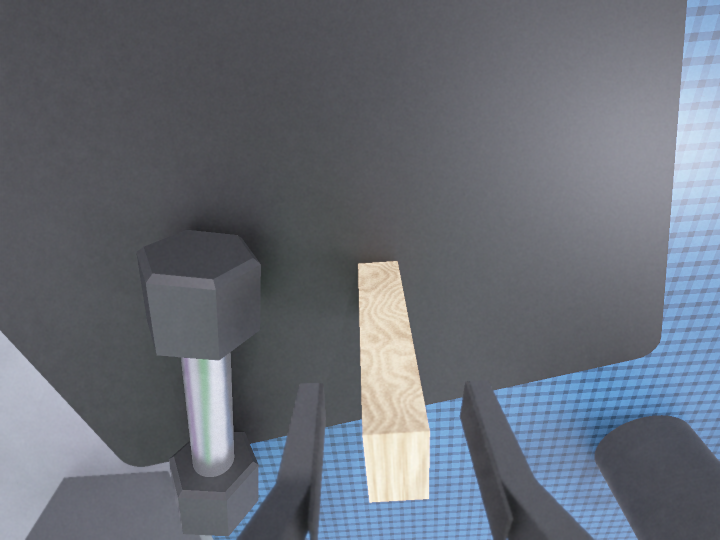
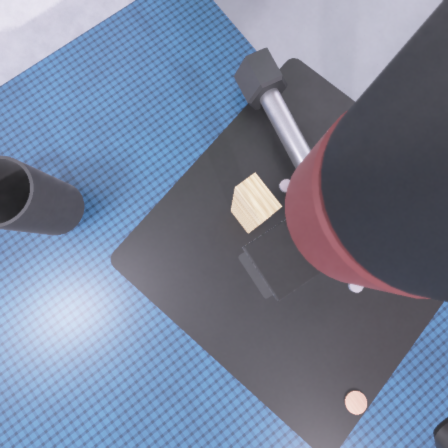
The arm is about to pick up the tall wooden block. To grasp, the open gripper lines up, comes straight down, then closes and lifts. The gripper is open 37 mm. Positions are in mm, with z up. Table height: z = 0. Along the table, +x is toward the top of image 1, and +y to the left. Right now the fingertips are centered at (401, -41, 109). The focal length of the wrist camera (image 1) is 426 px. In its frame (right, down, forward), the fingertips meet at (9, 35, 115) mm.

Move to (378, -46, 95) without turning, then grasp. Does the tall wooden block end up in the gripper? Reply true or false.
true

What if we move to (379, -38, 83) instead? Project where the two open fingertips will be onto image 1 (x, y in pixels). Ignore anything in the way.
(321, 389) and (427, 387)

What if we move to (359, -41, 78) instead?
(333, 415) and (430, 413)

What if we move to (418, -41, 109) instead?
(321, 353) and (470, 351)

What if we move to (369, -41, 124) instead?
(326, 523) and (459, 520)
